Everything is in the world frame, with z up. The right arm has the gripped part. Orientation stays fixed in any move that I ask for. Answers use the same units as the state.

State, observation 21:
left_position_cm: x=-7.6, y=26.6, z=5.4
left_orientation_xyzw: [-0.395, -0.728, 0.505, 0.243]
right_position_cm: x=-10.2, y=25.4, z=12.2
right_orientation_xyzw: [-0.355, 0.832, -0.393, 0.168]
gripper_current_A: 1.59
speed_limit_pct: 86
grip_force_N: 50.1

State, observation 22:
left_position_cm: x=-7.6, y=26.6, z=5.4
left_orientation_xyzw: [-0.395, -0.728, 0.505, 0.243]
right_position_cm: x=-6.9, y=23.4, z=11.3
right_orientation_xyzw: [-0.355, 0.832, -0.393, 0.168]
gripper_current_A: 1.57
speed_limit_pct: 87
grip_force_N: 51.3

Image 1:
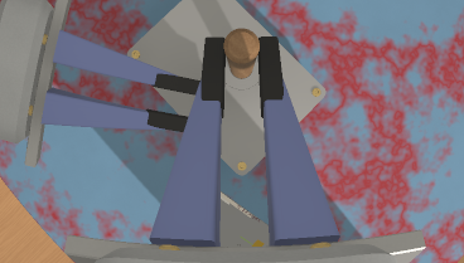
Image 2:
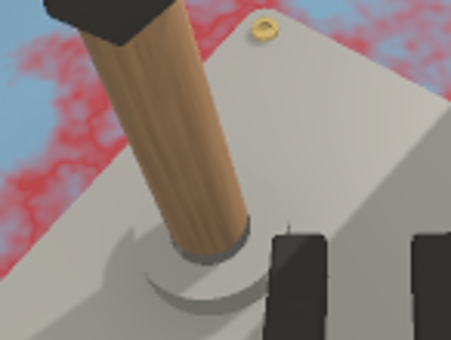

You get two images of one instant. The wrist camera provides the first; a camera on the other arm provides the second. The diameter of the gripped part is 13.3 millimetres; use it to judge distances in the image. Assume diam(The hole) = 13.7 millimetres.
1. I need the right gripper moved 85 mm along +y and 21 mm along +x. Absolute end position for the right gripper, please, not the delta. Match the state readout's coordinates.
x=-4.8, y=31.9, z=11.3
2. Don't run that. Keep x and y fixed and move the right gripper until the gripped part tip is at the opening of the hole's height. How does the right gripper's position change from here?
x=0.0, y=0.0, z=-0.2
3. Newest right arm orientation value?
[-0.355, 0.832, -0.393, 0.168]
